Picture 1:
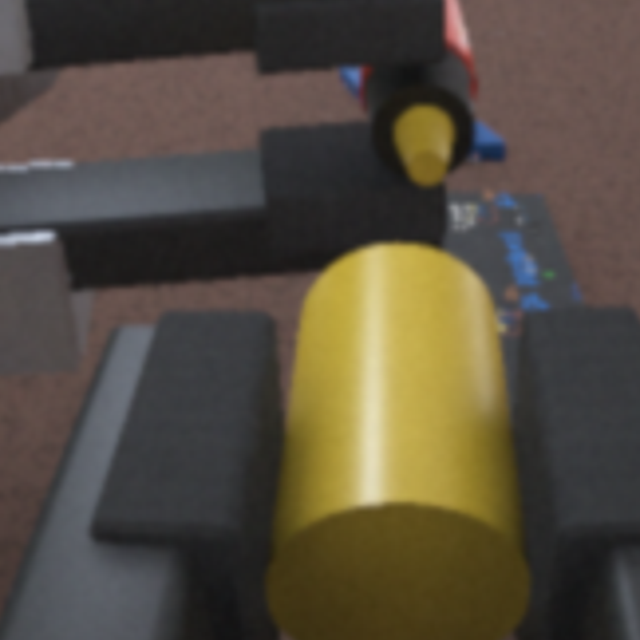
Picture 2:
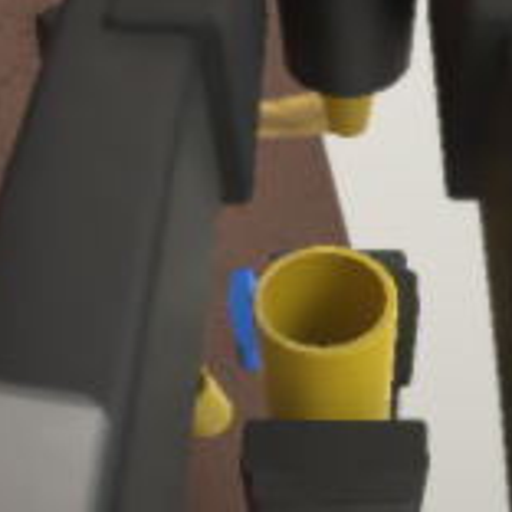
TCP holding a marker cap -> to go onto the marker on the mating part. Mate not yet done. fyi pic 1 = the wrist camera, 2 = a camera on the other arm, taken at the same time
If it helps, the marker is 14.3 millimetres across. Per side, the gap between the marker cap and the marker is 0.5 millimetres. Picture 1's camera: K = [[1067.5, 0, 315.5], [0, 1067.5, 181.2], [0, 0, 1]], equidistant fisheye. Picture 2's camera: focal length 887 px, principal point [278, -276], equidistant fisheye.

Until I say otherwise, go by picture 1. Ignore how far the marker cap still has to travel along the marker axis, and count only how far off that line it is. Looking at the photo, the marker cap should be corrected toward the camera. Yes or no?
Yes
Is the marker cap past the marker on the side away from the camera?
Yes
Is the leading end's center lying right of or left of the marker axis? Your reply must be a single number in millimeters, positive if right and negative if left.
-4.2
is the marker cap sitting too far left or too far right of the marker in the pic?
too far left
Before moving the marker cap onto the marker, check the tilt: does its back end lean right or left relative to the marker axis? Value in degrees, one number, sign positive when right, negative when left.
-1
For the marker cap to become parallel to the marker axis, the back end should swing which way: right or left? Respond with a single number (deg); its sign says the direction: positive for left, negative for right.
-1
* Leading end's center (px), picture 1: [398, 327]
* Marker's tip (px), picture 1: [427, 167]
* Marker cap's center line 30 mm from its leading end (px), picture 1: [398, 566]
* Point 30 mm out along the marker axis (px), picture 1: [443, 313]
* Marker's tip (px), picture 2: [348, 124]
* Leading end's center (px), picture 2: [324, 298]
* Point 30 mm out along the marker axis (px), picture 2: [348, 283]
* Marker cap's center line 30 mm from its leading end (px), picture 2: [326, 408]
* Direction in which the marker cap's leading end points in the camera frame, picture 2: [-0.05, -0.95, -0.29]
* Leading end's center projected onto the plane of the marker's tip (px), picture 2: [319, 150]
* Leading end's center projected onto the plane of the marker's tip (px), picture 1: [392, 191]
